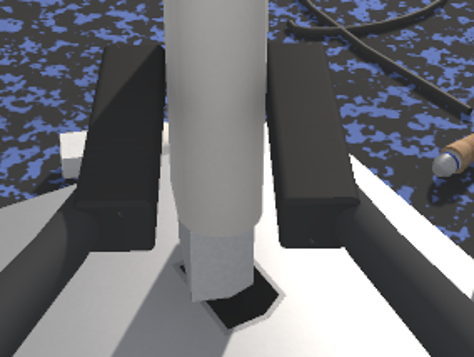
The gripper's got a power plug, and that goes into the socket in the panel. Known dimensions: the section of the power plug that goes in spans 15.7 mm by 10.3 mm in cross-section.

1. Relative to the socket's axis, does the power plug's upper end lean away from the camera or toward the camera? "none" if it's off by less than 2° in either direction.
none
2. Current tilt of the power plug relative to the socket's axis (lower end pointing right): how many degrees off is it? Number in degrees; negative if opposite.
0
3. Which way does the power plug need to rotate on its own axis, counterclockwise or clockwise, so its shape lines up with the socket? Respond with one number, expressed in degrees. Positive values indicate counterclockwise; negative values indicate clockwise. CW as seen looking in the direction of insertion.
+20
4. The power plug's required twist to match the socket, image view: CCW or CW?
CCW
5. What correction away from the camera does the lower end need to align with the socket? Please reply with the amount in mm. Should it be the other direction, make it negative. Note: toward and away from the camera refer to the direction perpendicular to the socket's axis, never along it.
-4.2
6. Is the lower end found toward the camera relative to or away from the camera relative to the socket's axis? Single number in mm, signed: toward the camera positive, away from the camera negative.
-4.2
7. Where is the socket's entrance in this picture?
x=232, y=285
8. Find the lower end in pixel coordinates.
x=215, y=265
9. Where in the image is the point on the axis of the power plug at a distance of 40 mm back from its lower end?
x=214, y=55
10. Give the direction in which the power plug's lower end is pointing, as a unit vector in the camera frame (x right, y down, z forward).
[0.01, 0.84, 0.55]
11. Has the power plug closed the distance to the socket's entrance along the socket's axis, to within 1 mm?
Yes
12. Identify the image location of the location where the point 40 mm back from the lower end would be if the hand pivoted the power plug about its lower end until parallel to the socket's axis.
x=214, y=55
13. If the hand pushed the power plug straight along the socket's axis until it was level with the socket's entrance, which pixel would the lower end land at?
x=216, y=267
